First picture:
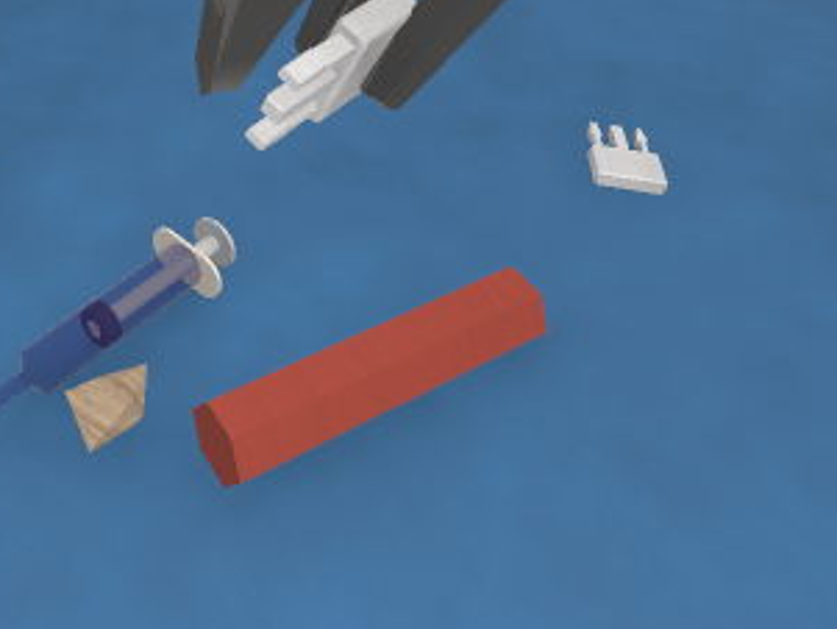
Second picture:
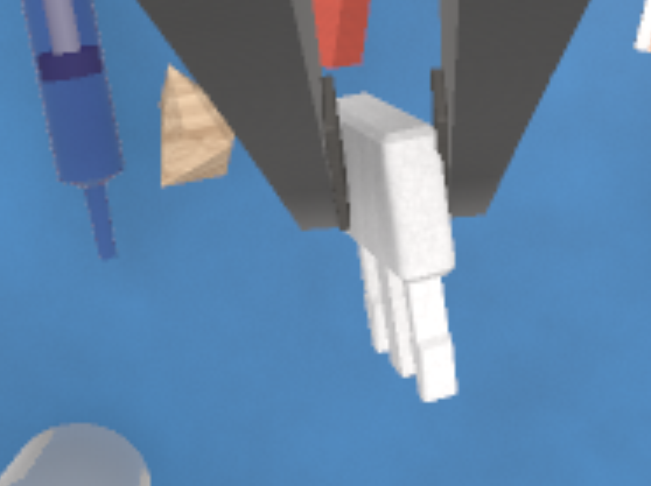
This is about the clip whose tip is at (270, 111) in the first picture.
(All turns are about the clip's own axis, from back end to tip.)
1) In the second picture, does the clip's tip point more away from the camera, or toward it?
away
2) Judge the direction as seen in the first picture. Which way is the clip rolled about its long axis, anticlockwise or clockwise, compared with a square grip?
clockwise
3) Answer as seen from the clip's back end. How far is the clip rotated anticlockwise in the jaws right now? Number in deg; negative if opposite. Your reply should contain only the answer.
18
